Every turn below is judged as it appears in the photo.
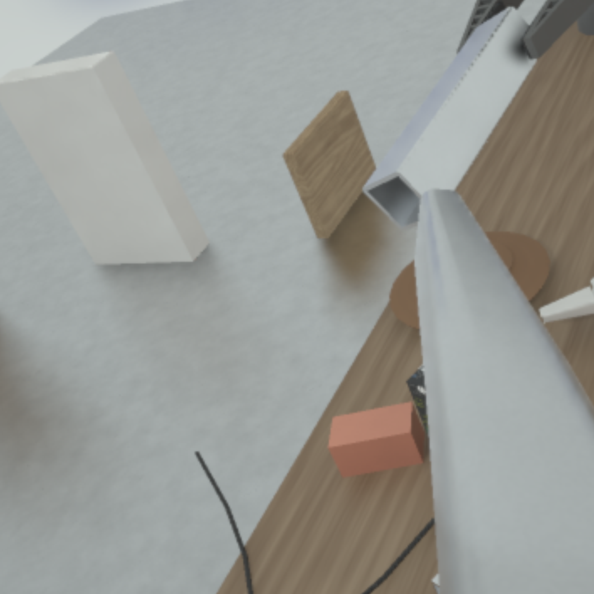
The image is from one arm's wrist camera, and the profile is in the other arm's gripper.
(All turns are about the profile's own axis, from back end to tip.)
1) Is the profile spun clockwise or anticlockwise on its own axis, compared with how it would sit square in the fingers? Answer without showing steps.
Anticlockwise
